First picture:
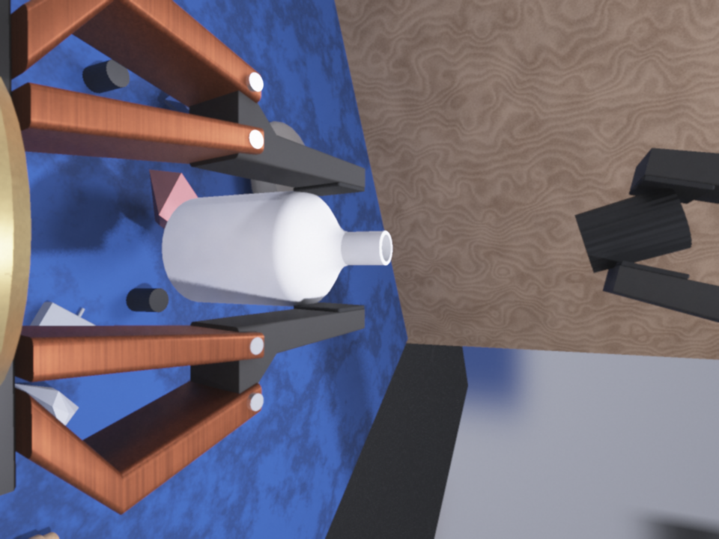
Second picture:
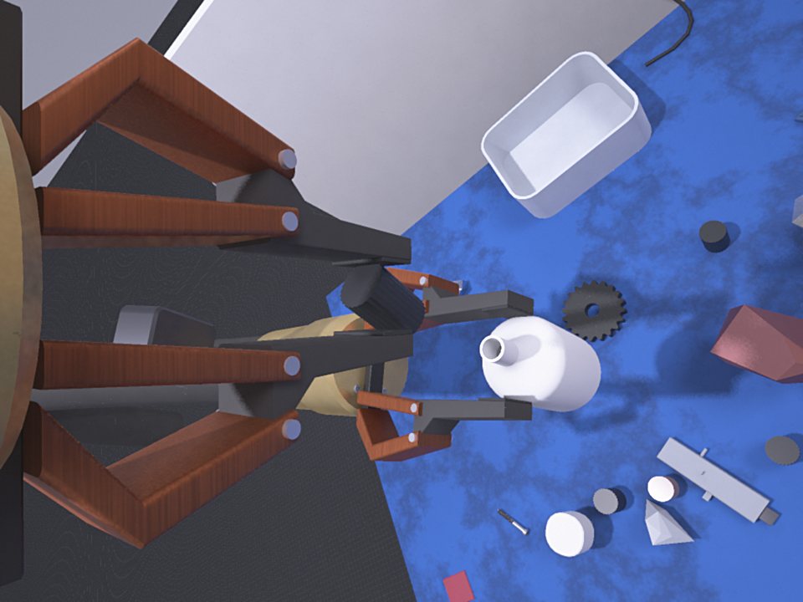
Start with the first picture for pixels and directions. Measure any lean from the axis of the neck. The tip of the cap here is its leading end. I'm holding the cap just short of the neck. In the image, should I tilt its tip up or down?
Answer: Up
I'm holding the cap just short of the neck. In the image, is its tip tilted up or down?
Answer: Down
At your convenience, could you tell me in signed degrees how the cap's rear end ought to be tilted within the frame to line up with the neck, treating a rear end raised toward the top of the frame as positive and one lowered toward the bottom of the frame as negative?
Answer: -17°
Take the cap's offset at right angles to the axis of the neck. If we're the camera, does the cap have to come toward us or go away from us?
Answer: away from us
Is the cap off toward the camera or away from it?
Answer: toward
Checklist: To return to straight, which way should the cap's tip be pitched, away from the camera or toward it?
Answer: The tip should be pitched 2° toward the camera.
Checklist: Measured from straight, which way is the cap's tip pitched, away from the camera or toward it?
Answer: The tip is pitched 2° away from the camera.
